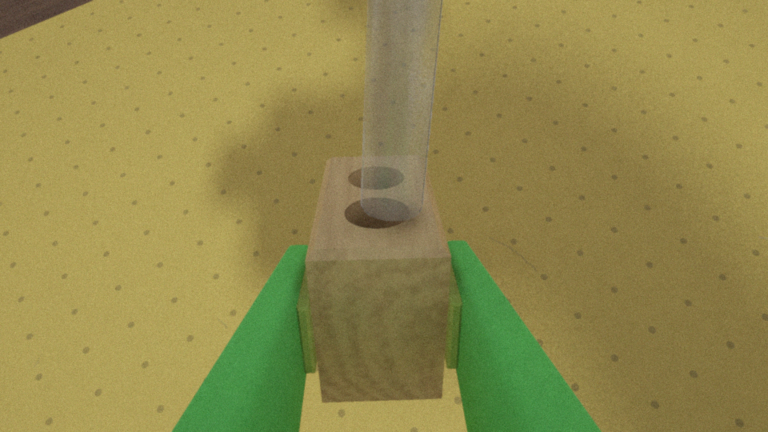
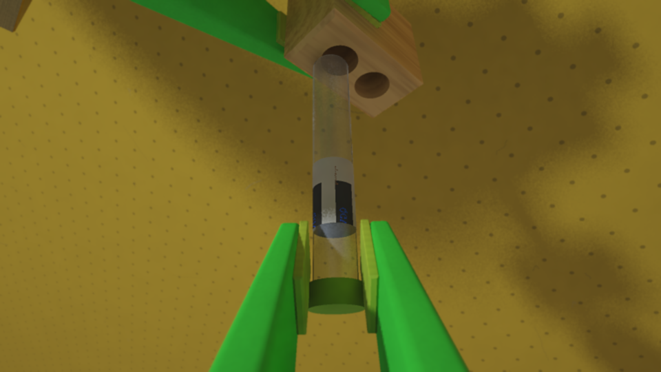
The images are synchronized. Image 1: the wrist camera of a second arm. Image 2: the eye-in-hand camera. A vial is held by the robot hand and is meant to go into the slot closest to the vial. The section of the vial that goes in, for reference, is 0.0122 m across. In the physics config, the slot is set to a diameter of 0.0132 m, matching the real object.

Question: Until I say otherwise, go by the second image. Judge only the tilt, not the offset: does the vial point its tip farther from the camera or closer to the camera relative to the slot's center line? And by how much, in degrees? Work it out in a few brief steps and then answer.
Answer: If it were straight, the vial would be seen about 40° from end-on
It's seen about 46° from end-on
Its back end leans 46 - 40 = 6° farther from the camera, so its tip points closer to the camera
So: 6° closer
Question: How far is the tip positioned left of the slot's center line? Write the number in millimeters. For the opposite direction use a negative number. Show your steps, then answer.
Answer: Tip at (330, 66), slot at (339, 61)
Gap along the axis ≈ 1.5 mm
Pushed straight in, it lands at (330, 63)
Its miss has a component of 9.1 px left
Scale that way ≈ 2.86 px/mm
Offset = 9.1 / 2.86 = 3.2 mm
So: 3.2
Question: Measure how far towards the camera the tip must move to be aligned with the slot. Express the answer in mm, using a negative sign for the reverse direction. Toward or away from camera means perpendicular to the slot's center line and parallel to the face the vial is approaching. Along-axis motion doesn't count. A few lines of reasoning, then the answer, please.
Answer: The second image: tip at (330, 66), slot at (339, 61)
The first image: tip at (391, 209), slot at (377, 212)
Let g be the gap along the axis, d the offset away from the second image's camera, and s the offset to the right in the second image
s ≈ -3.2 mm
In the second image it looks 1.5 mm out along the axis: 0.64 g + 0.77 d + 0.01 s = 1.5
In the first image it looks 0.5 mm out along the axis: 0.88 g + 0.34 d + 0.33 s = 0.5
Solving: g = 1.5 mm, d = 0.8 mm
So: 0.8
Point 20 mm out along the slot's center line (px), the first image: (374, 114)
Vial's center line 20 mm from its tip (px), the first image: (398, 106)
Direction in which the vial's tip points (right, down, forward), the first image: [-0.05, 0.90, 0.42]
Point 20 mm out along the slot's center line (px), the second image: (341, 102)
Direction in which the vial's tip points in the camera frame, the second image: [-0.02, -0.89, 0.46]
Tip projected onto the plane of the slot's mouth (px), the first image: (391, 215)
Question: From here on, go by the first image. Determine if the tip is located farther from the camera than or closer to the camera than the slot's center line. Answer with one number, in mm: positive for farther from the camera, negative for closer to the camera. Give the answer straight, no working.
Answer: -1.6
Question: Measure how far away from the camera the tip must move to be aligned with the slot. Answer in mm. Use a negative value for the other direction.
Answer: 1.6
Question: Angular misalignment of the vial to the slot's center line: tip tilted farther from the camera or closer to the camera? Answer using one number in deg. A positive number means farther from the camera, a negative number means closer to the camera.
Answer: -4
